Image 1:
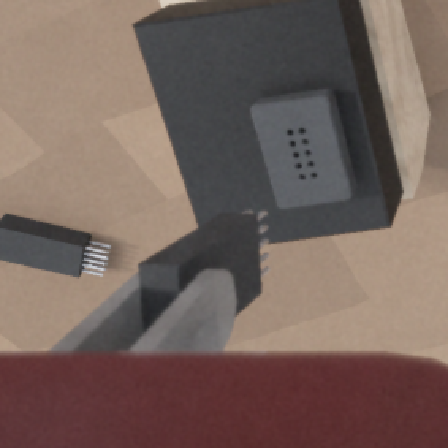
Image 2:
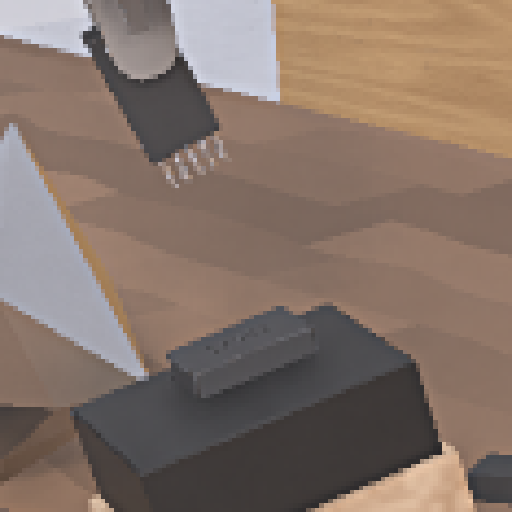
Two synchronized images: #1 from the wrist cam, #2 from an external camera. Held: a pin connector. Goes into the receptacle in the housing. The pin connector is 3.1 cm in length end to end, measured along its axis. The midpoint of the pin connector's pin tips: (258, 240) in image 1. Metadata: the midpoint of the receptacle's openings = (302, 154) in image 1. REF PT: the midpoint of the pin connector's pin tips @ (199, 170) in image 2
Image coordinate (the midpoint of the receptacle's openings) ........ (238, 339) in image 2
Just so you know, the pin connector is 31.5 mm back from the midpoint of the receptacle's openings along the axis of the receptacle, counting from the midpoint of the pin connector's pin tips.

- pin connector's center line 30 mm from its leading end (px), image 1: (165, 310)
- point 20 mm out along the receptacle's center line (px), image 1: (273, 196)
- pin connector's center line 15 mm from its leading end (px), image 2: (160, 98)
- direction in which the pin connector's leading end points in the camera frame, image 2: [0.36, 0.72, 0.59]
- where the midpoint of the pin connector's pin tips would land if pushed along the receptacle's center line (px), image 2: (252, 332)
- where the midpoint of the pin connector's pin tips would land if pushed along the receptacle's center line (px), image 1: (306, 167)

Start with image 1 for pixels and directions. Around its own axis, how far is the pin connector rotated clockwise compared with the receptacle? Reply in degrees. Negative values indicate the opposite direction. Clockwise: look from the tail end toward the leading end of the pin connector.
+8

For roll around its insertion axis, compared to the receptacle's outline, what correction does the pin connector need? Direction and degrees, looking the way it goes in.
Counterclockwise 8°

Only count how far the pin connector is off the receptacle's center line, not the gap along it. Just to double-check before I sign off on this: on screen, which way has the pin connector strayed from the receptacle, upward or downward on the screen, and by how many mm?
Downward, 3.0 mm

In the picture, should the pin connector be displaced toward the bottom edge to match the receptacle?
No

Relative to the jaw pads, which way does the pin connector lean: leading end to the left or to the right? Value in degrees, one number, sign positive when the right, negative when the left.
+4

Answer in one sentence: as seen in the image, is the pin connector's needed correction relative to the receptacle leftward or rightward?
Its needed correction is leftward.

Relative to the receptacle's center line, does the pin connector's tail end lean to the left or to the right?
left

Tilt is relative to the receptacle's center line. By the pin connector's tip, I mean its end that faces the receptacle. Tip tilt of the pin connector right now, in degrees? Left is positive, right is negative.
-6°

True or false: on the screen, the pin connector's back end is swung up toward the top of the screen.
True

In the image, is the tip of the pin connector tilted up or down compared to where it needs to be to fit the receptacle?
down
